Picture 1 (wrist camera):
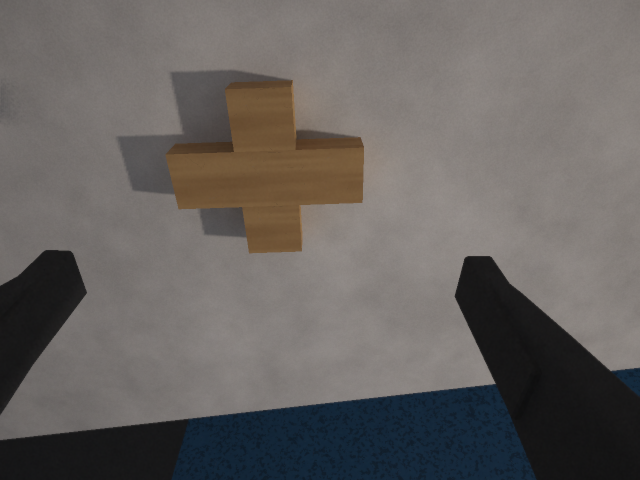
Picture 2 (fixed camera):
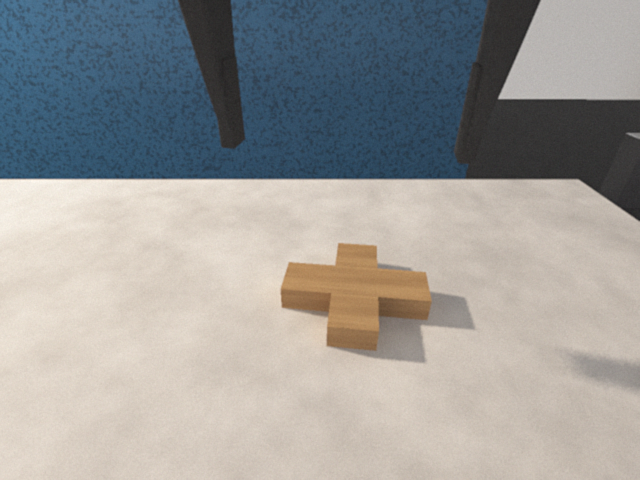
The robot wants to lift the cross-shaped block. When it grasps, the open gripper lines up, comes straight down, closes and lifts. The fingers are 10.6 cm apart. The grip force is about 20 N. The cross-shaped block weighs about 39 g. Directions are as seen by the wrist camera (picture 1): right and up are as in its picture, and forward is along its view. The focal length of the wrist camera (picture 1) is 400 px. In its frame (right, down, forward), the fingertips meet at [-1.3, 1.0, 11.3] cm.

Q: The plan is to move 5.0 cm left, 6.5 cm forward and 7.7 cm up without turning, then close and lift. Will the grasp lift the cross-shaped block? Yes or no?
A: No
